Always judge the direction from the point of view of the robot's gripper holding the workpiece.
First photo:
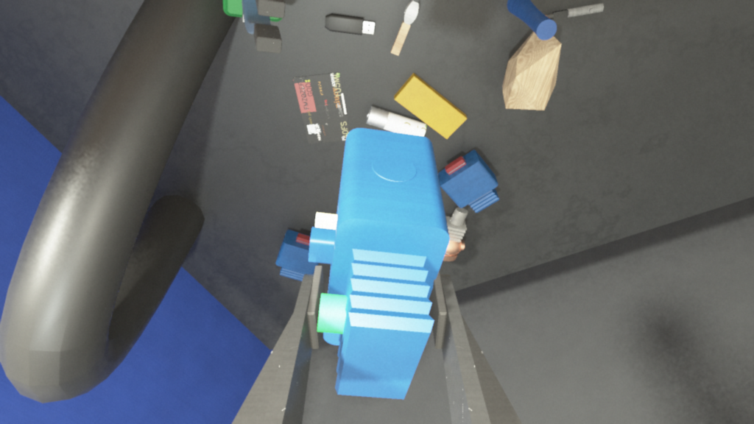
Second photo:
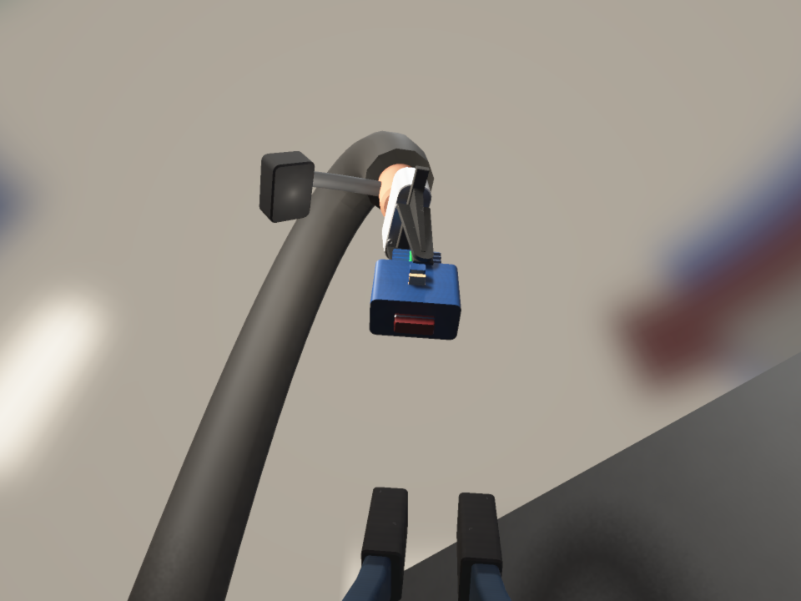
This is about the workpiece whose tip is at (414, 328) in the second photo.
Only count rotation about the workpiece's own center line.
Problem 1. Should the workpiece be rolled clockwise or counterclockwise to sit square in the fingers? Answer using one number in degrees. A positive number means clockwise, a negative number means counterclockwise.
-8.7

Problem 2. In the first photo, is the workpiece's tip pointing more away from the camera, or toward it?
Away

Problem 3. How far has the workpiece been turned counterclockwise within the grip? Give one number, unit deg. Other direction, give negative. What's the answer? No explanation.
-8.7
